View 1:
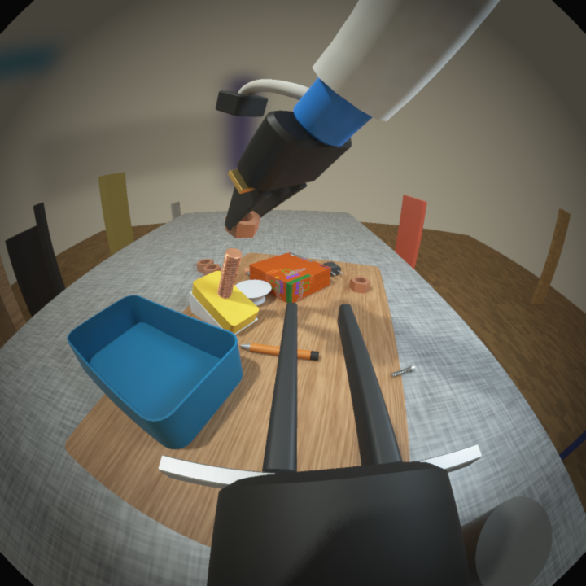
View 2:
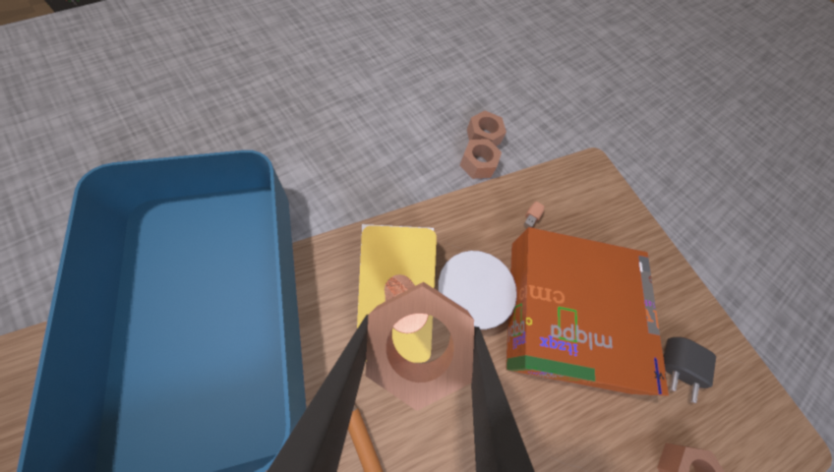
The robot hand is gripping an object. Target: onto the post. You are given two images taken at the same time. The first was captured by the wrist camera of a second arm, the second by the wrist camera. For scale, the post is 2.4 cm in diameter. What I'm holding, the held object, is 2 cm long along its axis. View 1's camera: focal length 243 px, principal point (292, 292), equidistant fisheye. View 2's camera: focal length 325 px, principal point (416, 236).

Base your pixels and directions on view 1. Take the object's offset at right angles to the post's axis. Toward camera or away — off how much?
1.6 mm away from the camera.

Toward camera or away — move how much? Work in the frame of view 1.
1.6 mm toward the camera.

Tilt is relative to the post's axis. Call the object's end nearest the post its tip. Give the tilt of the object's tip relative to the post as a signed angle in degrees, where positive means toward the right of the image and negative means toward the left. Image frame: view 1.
+7°

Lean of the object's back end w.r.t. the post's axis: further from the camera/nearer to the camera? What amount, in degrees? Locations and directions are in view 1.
nearer, 5°

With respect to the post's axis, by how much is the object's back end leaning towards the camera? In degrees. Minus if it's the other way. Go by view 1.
5
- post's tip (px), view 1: (234, 252)
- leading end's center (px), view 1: (241, 229)
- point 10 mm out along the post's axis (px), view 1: (235, 247)
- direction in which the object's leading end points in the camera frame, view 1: [-0.22, 0.64, 0.74]
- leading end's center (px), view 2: (421, 334)
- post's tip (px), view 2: (408, 312)
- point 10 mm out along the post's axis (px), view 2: (409, 317)
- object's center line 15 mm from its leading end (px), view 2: (420, 343)
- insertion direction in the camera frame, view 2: [-0.11, 0.01, 0.99]
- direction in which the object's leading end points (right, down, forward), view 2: [0.04, 0.06, 1.00]
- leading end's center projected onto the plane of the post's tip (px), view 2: (412, 313)
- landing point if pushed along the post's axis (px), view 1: (235, 252)

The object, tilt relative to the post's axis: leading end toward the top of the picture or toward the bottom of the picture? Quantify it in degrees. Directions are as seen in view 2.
down, 3°
